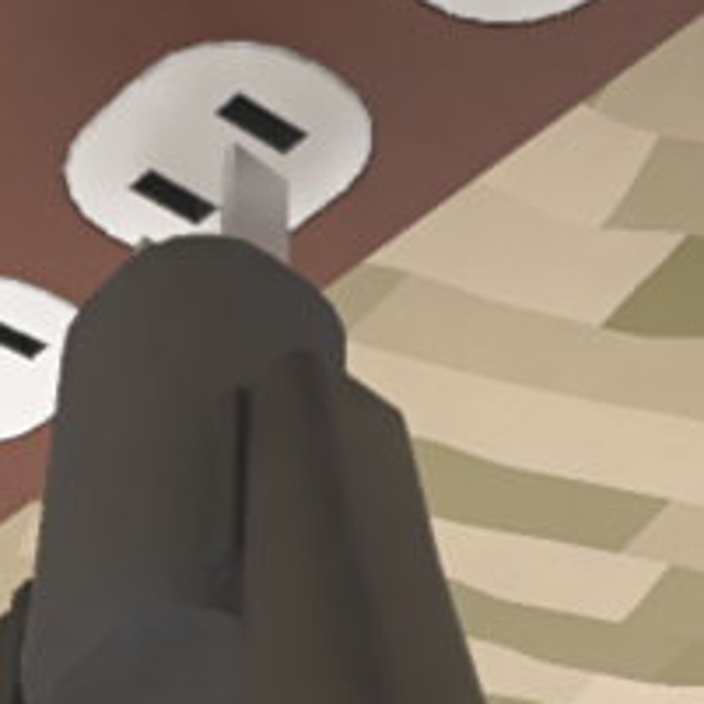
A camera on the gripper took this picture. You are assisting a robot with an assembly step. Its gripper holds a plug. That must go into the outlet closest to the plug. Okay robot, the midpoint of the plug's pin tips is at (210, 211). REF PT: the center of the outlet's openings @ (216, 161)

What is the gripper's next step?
Swing the plug's rear end 16 degrees farther from the camera, pivoting on its tip. Move the plug 1 mm closer to the camera. Then slide it straight in.
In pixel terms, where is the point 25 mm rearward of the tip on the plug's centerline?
(202, 382)
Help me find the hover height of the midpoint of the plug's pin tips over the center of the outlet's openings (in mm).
5
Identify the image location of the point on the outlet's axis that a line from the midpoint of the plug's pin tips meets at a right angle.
(215, 205)
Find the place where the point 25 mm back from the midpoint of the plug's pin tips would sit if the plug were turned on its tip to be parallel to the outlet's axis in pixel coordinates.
(204, 438)
